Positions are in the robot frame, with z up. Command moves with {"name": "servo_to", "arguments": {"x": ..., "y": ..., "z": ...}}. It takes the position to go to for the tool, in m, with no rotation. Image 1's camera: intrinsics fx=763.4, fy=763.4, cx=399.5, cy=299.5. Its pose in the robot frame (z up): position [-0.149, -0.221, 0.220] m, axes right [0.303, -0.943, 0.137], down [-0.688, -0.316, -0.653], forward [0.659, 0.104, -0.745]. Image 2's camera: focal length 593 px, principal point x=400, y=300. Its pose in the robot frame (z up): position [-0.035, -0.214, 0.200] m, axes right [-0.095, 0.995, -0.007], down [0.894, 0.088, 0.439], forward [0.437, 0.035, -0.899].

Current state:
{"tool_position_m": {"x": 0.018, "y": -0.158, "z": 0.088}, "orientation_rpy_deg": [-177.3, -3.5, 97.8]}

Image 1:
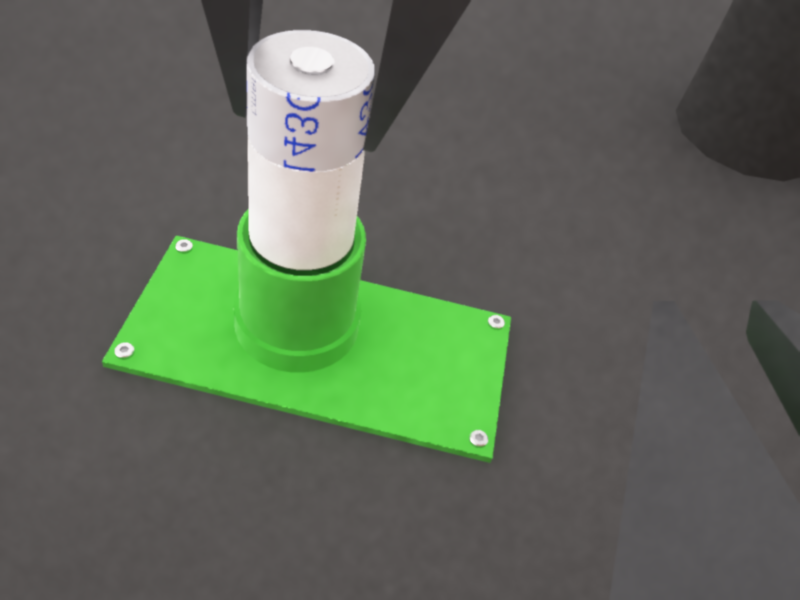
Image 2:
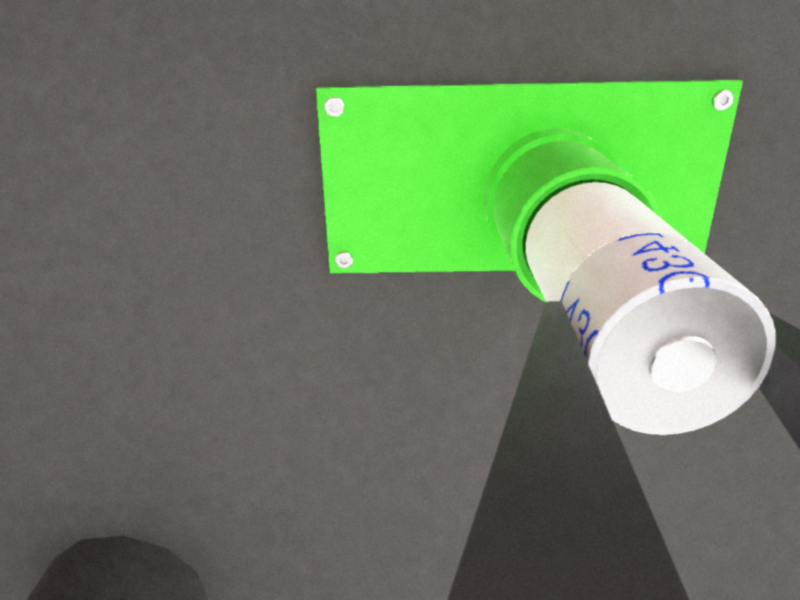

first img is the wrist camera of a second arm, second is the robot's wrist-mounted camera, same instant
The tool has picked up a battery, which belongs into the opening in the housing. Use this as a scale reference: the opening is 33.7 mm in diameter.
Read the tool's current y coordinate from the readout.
-0.158 m
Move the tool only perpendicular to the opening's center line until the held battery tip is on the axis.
{"name": "servo_to", "arguments": {"x": 0.018, "y": -0.158, "z": 0.088}}
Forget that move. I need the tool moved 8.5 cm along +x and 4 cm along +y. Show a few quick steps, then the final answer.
Now at {"x": 0.018, "y": -0.158, "z": 0.088}
Move by {"x": 0.085, "y": 0.040, "z": 0.000}
x: 0.018 + 0.085 = 0.103
y: -0.158 + 0.040 = -0.118
z: 0.088 + 0.000 = 0.088
So: {"name": "servo_to", "arguments": {"x": 0.103, "y": -0.118, "z": 0.088}}
